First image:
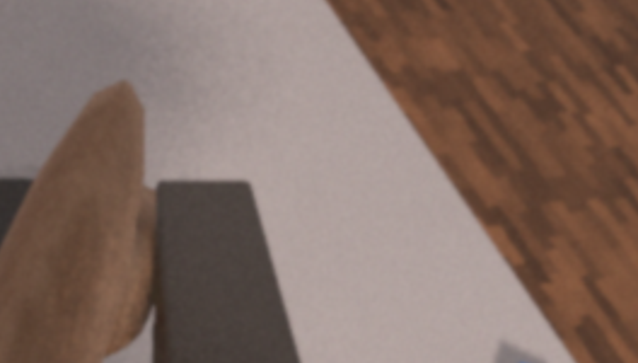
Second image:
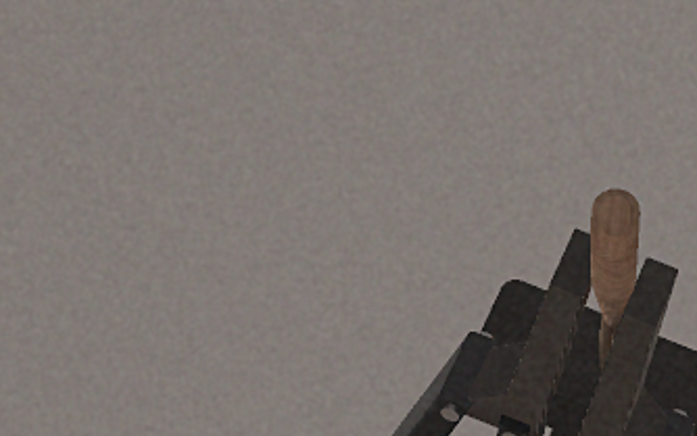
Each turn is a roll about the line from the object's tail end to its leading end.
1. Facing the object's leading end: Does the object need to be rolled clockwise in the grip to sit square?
Yes

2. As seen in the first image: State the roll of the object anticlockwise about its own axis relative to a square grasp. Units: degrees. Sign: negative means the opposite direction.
-18

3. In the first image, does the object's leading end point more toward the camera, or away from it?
Away

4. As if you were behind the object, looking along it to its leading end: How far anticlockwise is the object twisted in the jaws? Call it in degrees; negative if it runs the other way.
-18

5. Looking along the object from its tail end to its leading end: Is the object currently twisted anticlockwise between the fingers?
No
